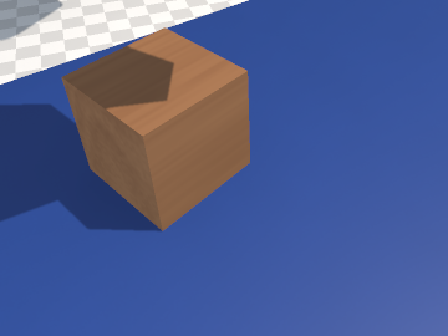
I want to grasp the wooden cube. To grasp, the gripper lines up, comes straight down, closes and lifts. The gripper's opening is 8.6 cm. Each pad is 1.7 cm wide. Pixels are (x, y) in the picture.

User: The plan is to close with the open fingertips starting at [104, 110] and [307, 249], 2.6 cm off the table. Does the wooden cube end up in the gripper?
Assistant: No
